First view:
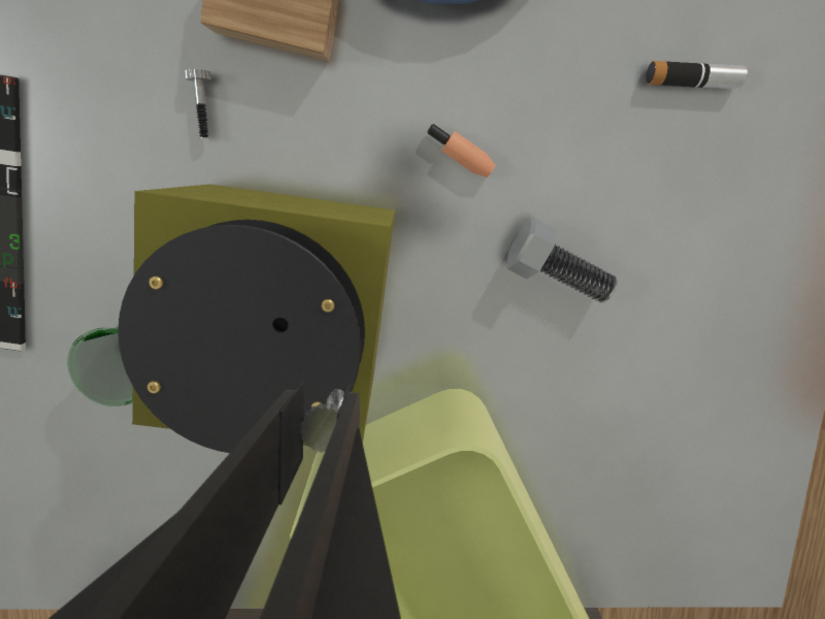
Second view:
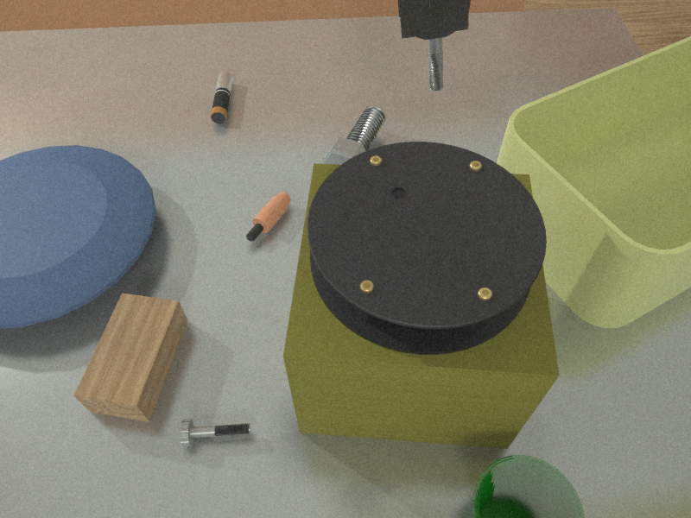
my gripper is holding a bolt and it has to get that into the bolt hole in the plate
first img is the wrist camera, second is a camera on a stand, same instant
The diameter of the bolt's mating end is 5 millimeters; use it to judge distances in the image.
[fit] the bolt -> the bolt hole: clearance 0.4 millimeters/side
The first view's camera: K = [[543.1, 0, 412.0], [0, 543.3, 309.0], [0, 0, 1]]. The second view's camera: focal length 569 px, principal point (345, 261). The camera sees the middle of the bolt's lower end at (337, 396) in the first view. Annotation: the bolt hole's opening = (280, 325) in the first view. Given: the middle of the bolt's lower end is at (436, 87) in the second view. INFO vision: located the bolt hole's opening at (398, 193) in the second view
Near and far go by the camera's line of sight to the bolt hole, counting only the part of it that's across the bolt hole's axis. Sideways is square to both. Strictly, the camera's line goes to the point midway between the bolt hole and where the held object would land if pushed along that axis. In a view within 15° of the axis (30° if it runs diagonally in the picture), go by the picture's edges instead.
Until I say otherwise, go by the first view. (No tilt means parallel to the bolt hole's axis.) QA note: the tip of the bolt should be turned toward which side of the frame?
Left
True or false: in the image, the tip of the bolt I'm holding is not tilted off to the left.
True
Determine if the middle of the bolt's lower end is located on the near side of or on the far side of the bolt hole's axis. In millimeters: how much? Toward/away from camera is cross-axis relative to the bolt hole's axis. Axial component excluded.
Far side, 1.2 mm
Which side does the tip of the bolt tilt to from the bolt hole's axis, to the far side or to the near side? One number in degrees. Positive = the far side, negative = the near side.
+7
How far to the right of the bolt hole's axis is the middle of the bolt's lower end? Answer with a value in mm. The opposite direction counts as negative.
+27.6
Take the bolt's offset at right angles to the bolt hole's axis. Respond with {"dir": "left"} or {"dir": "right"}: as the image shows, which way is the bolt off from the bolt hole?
{"dir": "right"}
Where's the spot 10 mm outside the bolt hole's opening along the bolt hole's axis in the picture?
(273, 333)
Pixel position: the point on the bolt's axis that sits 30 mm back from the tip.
(323, 429)
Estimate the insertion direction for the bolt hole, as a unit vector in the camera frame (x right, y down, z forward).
[-0.01, -0.26, 0.97]
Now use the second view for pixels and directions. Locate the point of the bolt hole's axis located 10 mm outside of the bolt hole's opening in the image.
(400, 174)
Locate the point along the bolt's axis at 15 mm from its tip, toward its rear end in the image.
(435, 51)
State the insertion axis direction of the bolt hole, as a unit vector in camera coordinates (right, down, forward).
[0.01, 0.58, 0.81]
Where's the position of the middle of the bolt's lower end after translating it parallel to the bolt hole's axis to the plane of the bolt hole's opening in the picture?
(427, 148)
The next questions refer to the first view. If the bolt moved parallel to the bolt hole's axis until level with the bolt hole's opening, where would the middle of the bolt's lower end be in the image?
(348, 363)
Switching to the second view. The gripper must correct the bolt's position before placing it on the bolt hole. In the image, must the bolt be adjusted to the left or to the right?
To the left
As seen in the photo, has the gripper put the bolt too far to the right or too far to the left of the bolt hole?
It has put it too far to the right.
